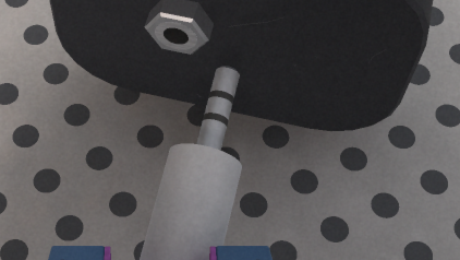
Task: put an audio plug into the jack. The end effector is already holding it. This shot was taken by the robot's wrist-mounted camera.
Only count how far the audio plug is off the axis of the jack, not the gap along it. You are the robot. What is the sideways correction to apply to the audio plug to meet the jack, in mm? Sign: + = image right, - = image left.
-8.6 mm

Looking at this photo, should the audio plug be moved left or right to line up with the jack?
It should be moved left.

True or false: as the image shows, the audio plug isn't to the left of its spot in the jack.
True

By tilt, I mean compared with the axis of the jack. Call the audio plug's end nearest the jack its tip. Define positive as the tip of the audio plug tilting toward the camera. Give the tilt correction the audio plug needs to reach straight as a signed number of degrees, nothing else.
-8

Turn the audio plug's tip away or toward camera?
away

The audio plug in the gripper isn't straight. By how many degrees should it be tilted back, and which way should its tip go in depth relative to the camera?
8°, tip away from the camera
